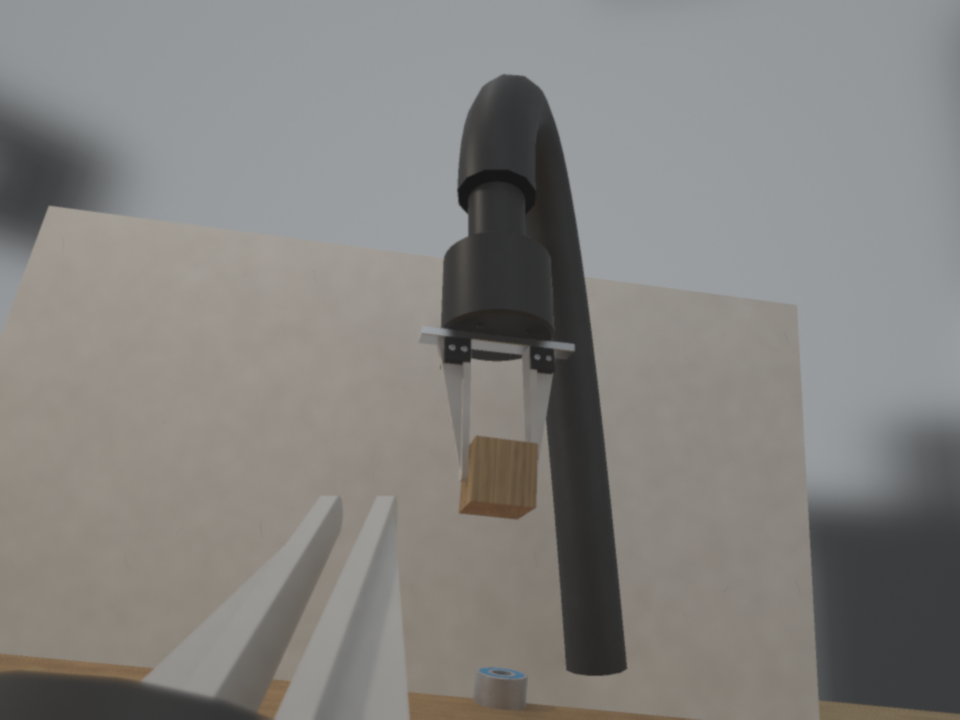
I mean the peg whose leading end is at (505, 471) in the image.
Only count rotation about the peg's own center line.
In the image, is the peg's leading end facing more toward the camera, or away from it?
toward
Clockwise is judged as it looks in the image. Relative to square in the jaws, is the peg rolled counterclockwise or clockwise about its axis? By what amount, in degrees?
clockwise, 4 deg
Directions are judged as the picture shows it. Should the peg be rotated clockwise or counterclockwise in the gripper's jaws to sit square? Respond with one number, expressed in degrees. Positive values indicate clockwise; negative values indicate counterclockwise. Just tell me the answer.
-4
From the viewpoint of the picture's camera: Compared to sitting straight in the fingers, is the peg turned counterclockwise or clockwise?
clockwise
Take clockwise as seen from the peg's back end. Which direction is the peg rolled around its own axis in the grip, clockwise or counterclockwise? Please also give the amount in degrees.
counterclockwise, 4 deg
